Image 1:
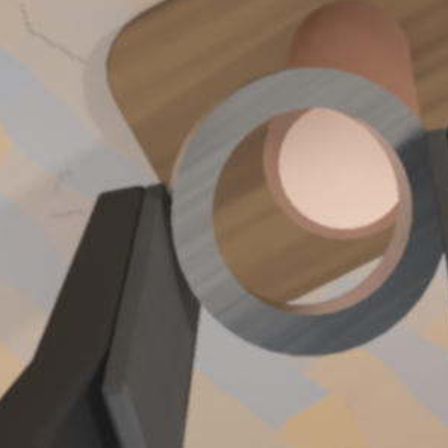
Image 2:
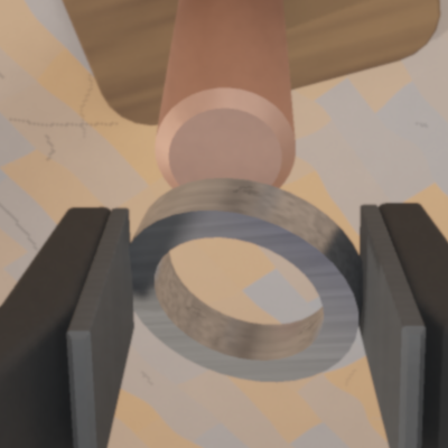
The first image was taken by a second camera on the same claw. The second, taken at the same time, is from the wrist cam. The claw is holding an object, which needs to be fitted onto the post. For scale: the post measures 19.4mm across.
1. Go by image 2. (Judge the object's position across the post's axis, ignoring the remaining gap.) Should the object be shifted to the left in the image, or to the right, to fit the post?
It should be shifted to the left.
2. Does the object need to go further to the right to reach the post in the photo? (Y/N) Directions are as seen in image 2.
N
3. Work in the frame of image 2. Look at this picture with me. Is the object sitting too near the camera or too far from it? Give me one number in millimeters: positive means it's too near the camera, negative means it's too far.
-2.8 mm
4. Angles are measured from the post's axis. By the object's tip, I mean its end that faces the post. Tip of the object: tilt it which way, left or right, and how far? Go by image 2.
14.4° to the left
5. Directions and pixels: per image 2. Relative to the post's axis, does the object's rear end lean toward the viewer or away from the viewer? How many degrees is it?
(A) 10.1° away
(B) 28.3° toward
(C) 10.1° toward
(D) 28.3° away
A
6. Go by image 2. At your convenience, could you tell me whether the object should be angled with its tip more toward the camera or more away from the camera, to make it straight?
Away
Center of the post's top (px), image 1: [343, 165]
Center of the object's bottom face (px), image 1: [303, 204]
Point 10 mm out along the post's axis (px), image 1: [342, 192]
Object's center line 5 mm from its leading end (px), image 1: [312, 209]
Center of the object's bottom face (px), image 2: [249, 266]
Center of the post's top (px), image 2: [225, 158]
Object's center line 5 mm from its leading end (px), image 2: [239, 297]
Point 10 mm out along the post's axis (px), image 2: [223, 198]
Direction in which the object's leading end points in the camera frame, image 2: [0.25, -0.59, 0.77]
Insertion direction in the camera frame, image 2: [0.00, -0.46, 0.89]
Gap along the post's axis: 20.4 mm
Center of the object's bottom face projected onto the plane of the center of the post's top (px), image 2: [249, 176]
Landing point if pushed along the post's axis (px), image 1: [311, 147]
